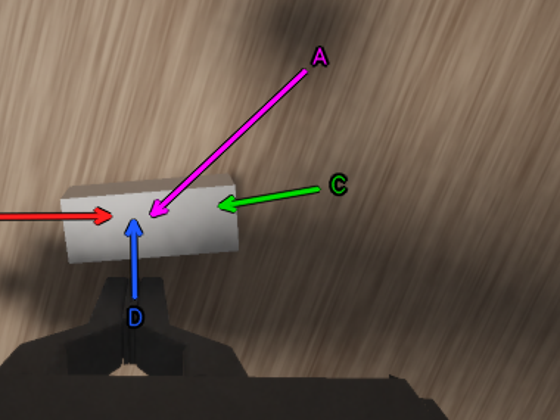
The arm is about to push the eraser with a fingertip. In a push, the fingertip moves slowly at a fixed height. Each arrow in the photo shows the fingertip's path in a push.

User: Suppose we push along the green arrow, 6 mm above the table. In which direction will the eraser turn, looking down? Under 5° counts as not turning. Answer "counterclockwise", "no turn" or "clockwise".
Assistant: no turn

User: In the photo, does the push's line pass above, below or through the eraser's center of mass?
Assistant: Through it

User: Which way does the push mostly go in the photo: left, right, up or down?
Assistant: left

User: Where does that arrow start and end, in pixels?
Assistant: From (317, 189) to (221, 205)
